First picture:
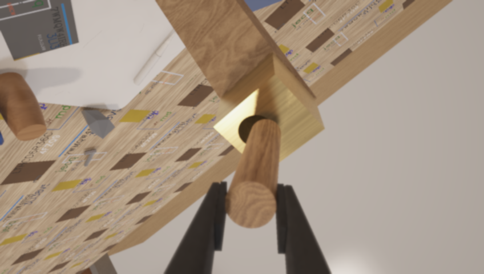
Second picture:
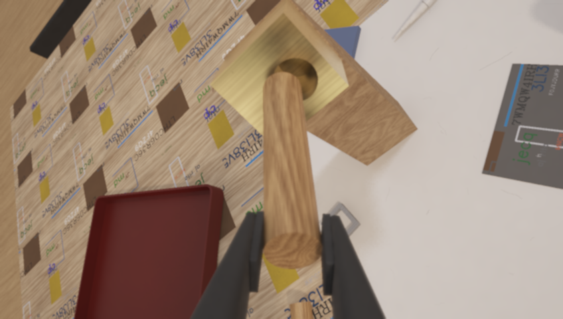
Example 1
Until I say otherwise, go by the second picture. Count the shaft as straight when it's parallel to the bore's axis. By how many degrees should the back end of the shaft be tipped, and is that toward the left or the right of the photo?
5°, toward the left.
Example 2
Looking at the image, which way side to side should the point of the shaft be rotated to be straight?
Right
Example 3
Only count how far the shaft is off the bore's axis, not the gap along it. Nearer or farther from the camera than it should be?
farther
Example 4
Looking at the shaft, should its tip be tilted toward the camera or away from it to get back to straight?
away
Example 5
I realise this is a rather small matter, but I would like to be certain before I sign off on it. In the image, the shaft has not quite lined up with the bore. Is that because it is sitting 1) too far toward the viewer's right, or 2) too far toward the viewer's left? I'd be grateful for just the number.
2
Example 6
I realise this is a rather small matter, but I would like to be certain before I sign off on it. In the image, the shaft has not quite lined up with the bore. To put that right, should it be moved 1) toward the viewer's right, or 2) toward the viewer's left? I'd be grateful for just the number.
1
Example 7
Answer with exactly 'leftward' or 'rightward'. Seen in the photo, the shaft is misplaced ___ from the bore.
leftward
